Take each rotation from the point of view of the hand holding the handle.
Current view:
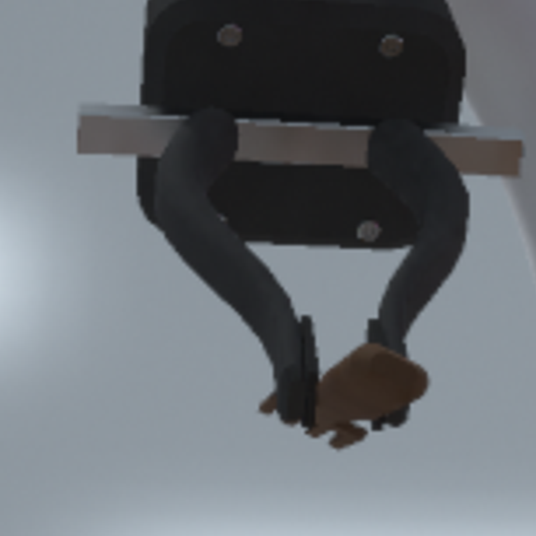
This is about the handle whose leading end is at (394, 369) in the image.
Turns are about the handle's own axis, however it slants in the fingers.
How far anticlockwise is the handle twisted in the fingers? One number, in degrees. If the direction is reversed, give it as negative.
+24
